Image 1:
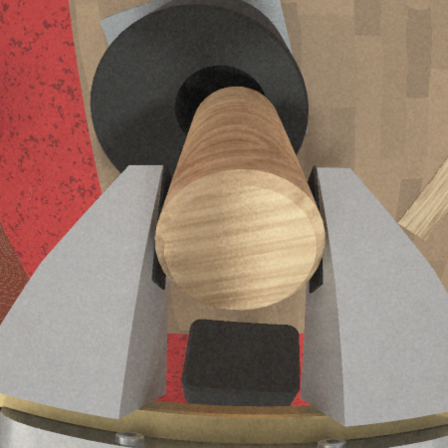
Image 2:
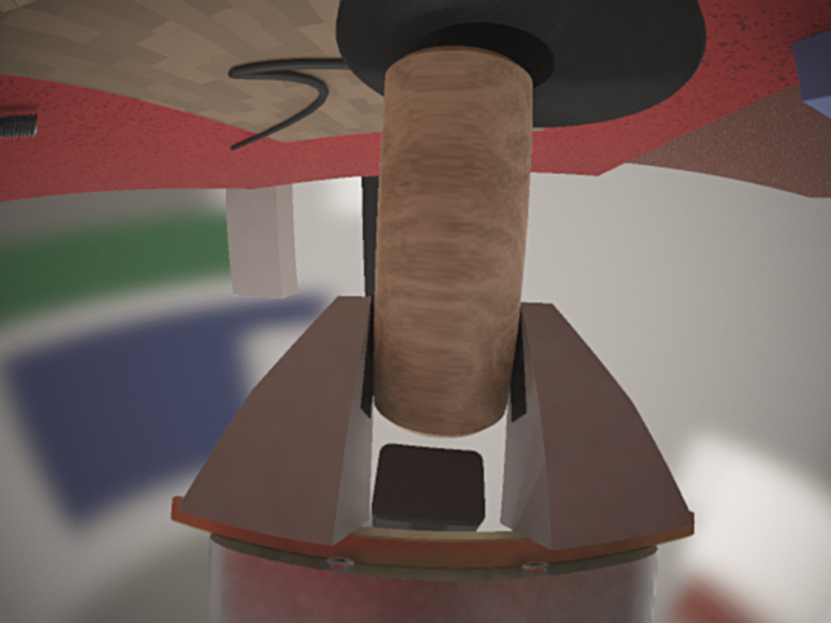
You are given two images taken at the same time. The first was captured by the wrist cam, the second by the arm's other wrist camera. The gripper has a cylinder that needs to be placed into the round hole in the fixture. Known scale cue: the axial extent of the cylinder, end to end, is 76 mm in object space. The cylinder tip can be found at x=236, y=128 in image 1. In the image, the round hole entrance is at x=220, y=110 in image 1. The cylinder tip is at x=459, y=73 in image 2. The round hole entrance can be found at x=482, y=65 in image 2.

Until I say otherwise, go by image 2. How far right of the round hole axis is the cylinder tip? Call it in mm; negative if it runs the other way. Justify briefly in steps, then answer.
Leading end at x=459, y=73, round hole at x=482, y=65
Gap along the axis ≈ 5.7 mm
Pushed straight in, it lands at x=459, y=53
Its miss has a component of 22.8 px left
Scale that way ≈ 4.41 px/mm
Offset = 22.8 / 4.41 = 5.2 mm
=> -5.2
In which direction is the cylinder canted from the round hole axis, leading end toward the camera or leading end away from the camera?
toward
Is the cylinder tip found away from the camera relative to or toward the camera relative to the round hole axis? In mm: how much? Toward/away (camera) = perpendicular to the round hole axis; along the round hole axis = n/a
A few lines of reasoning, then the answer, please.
Image 2: leading end at x=459, y=73, round hole at x=482, y=65
Image 1: leading end at x=236, y=128, round hole at x=220, y=110
Let g be the gap along the axis, d the offset away from image 2's camera, and s the offset to the right in image 2
s ≈ -5.2 mm
In image 2 it looks 1.9 mm out along the axis: 0.84 g + 0.54 d + 0.02 s = 1.9
In image 1 it looks 5.8 mm out along the axis: 0.37 g - 0.9 d + 0.21 s = 5.8
Solving: g = 5.8 mm, d = -5.3 mm
=> 5.3 mm toward
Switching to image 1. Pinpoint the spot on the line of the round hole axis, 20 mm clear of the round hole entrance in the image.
x=218, y=133
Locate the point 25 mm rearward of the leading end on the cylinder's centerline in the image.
x=237, y=152
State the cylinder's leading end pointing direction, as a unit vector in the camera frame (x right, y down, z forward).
[0.06, -0.42, 0.91]
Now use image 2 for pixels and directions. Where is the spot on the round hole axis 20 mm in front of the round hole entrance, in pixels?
x=483, y=140
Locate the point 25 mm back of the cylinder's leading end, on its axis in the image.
x=454, y=182
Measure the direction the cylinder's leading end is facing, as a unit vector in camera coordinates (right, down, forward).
[0.05, -0.97, -0.23]
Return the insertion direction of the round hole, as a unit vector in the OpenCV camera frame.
[0.03, -0.99, -0.10]
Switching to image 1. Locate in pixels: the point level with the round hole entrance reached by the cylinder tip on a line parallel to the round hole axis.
x=236, y=121
